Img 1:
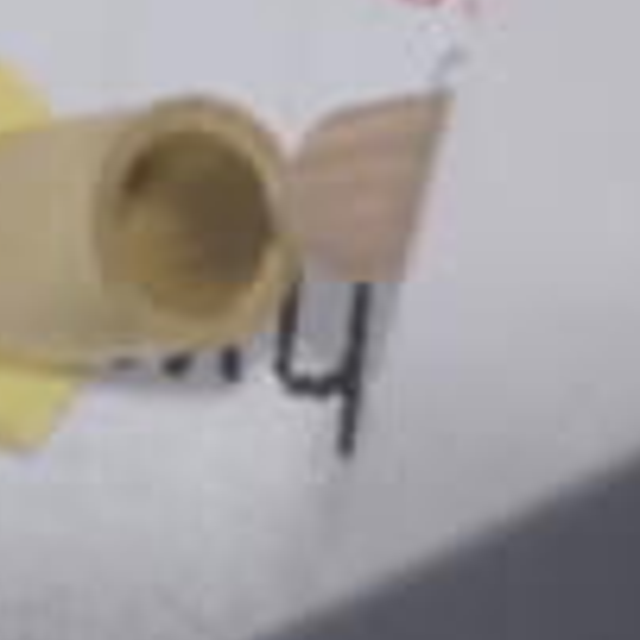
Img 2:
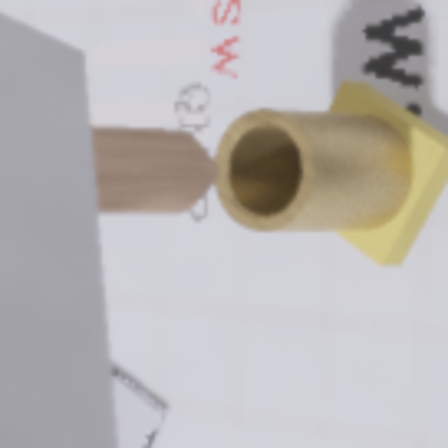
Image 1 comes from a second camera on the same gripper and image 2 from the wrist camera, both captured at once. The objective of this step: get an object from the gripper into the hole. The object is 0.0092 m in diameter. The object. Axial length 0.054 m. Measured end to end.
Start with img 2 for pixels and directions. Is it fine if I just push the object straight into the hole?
Yes. It's lined up and straight, so slide it straight in.

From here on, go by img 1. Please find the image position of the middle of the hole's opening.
[200, 221]

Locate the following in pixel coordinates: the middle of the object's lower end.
[297, 203]

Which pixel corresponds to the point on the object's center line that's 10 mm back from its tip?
[415, 184]

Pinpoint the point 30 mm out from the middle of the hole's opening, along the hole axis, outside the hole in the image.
[557, 166]

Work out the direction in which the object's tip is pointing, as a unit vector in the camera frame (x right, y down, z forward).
[-0.71, 0.21, 0.67]

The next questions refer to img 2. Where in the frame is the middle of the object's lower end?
[207, 172]

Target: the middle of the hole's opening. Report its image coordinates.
[262, 170]

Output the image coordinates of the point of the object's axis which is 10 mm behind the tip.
[146, 170]

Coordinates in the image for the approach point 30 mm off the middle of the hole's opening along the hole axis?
[76, 166]

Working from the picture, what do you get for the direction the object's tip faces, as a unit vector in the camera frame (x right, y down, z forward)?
[0.77, 0.01, 0.64]

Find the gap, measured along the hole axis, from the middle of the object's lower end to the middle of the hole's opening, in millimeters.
9.3

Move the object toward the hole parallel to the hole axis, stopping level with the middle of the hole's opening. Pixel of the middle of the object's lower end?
[261, 173]

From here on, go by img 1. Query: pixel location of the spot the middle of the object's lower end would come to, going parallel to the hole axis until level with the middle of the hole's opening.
[195, 219]
